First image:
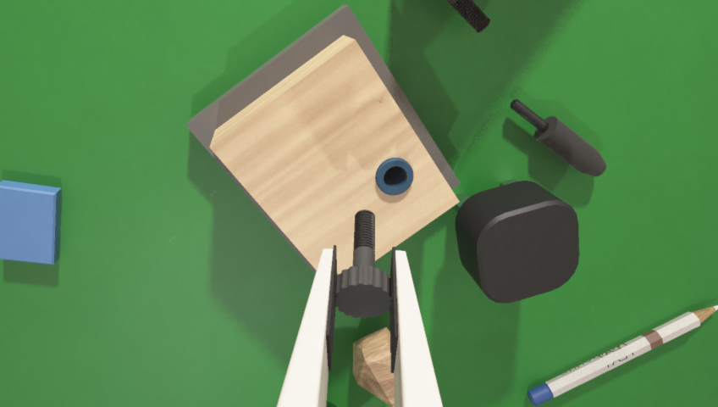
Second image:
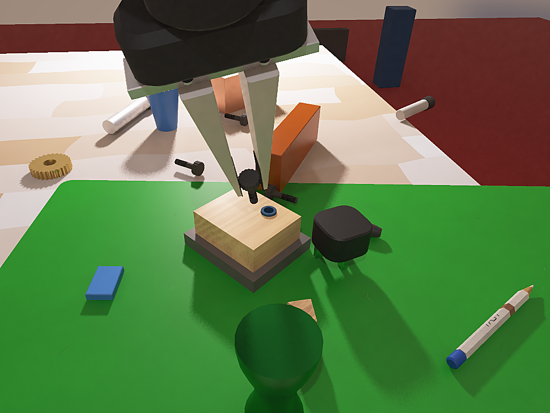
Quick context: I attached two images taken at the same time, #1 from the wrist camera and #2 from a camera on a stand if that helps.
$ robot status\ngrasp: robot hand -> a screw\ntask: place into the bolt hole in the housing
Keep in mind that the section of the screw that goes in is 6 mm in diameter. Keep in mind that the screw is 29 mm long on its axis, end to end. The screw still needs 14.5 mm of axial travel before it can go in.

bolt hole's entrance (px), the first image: [395, 177]
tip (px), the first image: [365, 216]
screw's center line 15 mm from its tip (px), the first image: [363, 256]
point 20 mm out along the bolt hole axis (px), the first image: [413, 201]
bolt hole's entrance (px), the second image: [268, 210]
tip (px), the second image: [254, 200]
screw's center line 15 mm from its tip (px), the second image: [251, 189]
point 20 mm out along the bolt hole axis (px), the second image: [269, 187]
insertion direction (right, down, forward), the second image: [-0.04, 0.81, 0.59]
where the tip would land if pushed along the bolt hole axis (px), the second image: [253, 216]
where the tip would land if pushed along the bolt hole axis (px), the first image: [355, 198]

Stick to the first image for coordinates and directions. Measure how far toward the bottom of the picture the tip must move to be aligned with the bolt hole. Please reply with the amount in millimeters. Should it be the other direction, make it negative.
-5.9

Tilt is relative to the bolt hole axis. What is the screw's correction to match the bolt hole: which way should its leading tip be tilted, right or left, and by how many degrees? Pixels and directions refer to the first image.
Left, 11.6 degrees

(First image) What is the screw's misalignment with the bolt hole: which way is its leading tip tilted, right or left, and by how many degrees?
Right, 11.6 degrees

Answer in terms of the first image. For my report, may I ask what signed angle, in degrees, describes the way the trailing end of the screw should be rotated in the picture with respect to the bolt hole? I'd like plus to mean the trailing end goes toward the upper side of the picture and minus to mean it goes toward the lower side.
+21.3°
